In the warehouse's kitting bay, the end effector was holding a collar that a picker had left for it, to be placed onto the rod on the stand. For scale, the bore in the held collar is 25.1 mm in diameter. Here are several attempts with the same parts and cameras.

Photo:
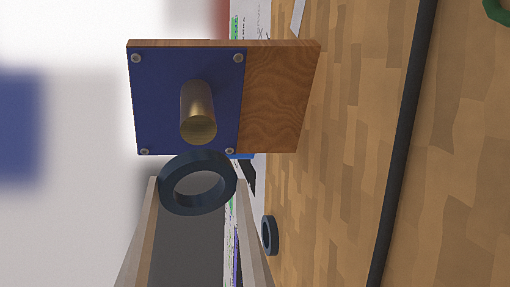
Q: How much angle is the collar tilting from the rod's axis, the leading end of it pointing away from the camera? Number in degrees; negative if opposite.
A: -3
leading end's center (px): (195, 177)
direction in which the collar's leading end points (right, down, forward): [-0.20, -0.57, 0.80]

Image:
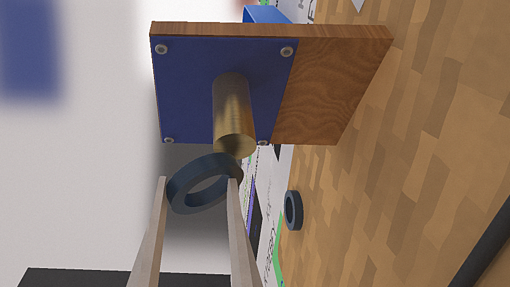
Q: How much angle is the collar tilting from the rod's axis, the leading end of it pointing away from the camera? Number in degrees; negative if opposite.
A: -3
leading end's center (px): (201, 178)
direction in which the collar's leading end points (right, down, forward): [-0.40, -0.68, 0.61]

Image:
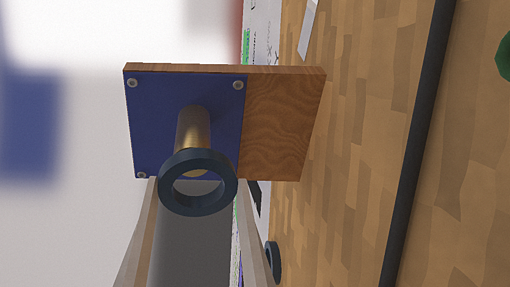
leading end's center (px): (196, 177)
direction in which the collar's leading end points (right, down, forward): [-0.08, -0.53, 0.85]

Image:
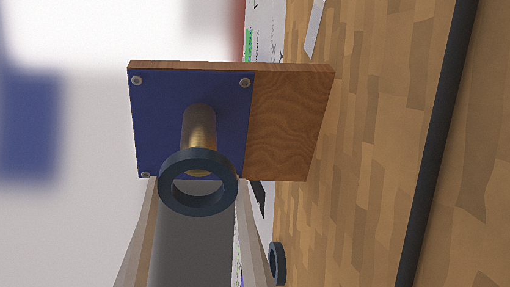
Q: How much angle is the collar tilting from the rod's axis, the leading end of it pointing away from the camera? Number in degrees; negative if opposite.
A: 0
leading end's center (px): (197, 177)
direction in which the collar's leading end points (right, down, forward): [0.03, -0.53, 0.85]

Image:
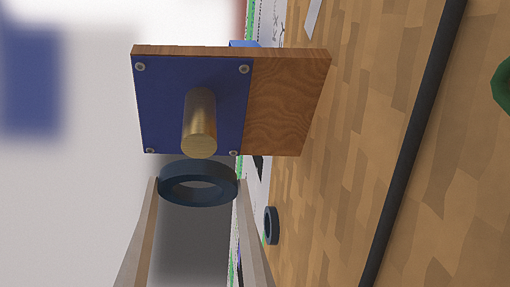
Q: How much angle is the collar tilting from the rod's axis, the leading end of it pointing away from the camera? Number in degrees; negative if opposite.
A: -13
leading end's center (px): (197, 177)
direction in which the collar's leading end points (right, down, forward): [0.04, -0.80, 0.60]

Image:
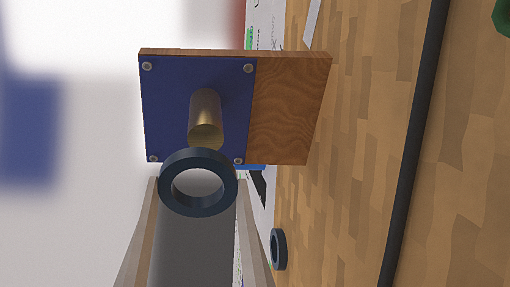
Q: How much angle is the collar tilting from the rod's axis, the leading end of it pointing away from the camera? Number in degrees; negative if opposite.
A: +1
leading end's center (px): (197, 178)
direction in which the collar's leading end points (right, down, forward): [0.03, -0.49, 0.87]

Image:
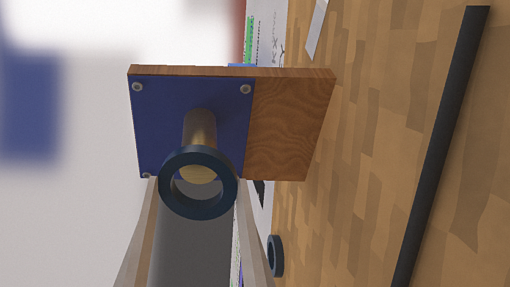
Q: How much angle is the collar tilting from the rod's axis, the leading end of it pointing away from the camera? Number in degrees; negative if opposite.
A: +14
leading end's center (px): (198, 178)
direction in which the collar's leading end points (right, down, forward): [0.15, -0.37, 0.92]

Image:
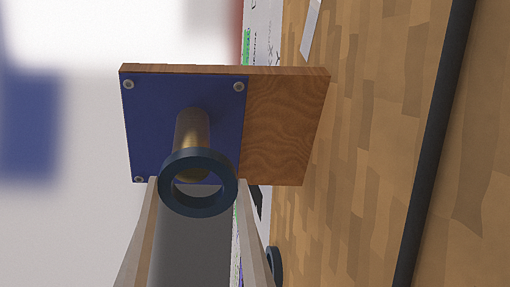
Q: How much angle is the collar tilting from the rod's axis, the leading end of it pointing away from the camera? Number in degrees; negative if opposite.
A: +3
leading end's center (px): (198, 178)
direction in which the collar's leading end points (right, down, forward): [0.06, -0.48, 0.88]
